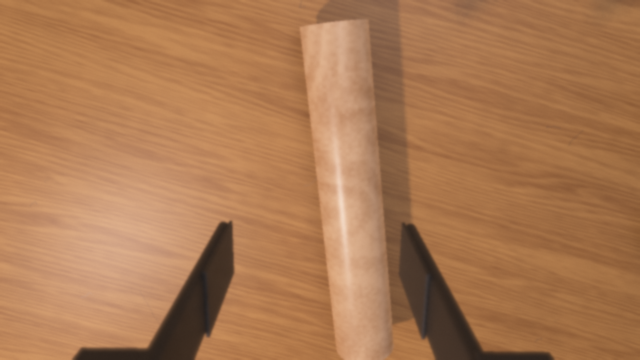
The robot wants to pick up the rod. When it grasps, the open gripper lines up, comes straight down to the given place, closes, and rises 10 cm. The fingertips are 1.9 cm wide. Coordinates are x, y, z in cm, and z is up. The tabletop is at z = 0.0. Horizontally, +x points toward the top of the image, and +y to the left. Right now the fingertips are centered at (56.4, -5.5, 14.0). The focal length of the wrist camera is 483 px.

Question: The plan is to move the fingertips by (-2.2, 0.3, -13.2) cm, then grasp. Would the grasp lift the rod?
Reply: No.

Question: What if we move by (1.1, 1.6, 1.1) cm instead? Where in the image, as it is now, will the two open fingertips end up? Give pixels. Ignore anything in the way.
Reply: (170, 226) and (353, 228)

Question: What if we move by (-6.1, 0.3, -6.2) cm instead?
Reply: (254, 313) and (367, 314)

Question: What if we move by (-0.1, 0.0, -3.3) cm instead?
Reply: (247, 216) and (386, 218)

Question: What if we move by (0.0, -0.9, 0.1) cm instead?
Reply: (259, 248) and (427, 250)

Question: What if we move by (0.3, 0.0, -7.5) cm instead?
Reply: (260, 179) and (375, 180)

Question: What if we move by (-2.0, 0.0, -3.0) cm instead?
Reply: (248, 264) and (385, 265)

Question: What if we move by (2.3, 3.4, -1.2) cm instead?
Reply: (136, 171) and (297, 173)
